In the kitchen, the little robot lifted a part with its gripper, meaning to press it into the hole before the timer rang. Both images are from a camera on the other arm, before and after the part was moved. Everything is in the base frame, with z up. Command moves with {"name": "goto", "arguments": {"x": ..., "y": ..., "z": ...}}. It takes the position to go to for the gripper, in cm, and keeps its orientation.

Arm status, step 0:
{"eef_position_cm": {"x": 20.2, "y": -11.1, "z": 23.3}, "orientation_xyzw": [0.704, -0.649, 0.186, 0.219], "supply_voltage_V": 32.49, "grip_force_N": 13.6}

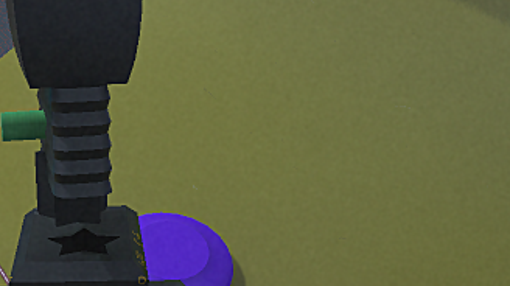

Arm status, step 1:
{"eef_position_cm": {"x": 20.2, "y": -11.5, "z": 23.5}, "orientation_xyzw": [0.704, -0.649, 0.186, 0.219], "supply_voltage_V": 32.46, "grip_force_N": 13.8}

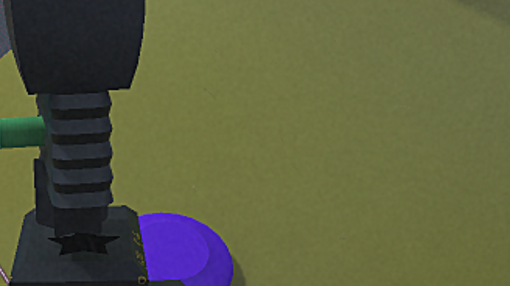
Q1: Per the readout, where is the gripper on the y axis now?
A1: -11.5 cm
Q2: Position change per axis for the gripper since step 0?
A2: {"x": 0.0, "y": -0.4, "z": 0.2}
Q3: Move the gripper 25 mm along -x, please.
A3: {"name": "goto", "arguments": {"x": 17.7, "y": -11.5, "z": 23.5}}
